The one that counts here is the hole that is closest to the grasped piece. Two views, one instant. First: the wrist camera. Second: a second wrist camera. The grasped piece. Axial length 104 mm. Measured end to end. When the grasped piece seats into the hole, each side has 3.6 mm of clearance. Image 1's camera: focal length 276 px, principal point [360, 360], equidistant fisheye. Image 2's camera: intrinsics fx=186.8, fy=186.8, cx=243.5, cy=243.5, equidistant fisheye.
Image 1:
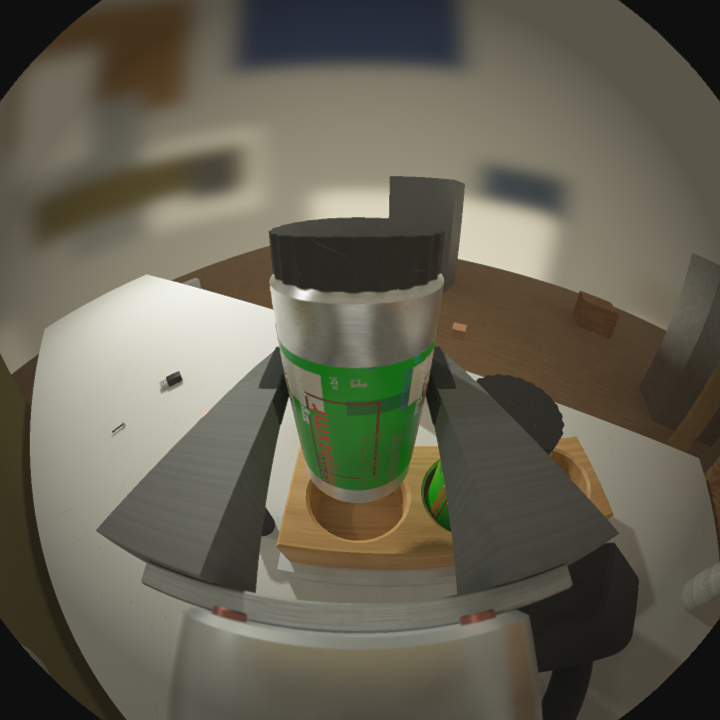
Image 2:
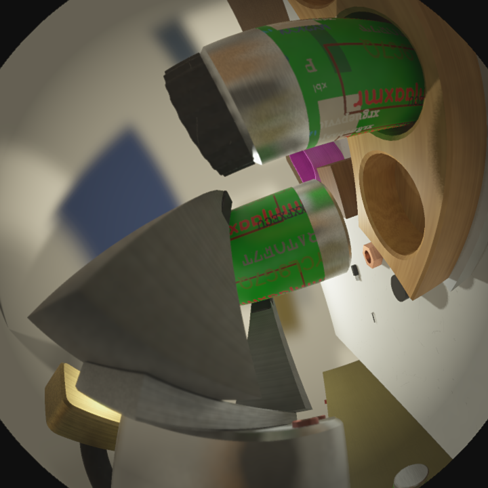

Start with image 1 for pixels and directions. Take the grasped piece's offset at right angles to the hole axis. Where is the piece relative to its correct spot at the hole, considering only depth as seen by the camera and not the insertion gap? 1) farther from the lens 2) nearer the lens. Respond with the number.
1
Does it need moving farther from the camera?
No.
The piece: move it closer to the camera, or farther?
Closer
